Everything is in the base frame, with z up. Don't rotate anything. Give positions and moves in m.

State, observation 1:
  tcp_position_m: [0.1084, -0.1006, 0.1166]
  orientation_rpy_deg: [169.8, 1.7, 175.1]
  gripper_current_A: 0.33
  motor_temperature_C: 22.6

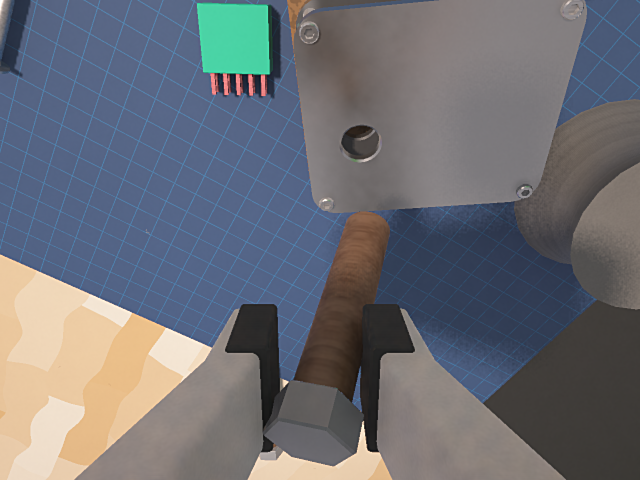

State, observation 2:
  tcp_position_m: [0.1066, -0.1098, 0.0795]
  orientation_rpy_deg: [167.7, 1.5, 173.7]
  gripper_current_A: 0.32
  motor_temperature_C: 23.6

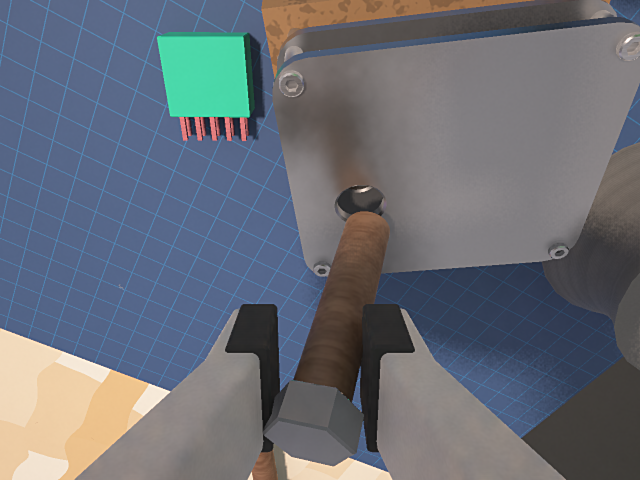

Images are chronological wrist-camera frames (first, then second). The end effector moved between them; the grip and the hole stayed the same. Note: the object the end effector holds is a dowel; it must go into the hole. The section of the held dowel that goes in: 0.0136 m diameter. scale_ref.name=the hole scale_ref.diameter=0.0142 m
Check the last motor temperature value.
23.6 C
